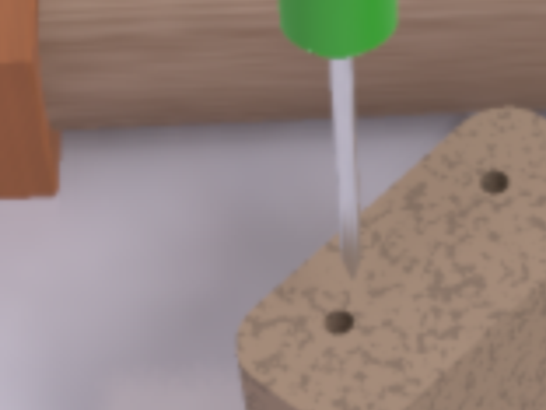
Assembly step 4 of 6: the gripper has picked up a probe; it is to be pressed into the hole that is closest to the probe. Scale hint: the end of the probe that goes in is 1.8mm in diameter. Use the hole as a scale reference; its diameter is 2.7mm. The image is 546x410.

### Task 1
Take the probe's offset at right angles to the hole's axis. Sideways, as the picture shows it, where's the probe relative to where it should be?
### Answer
Too far right

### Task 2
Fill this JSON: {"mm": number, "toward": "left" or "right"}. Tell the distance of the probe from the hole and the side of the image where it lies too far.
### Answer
{"mm": 1.6, "toward": "right"}

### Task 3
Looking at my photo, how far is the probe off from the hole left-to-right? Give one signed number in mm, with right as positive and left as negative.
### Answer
+1.6 mm

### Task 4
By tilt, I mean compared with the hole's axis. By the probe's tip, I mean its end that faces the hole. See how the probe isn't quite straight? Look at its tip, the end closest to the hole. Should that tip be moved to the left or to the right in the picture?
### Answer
Right

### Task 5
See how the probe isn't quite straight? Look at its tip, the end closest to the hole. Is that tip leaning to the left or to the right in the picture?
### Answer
Left

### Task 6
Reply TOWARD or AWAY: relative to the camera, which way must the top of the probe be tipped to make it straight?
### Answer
TOWARD

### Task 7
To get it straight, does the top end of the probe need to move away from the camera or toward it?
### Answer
Toward
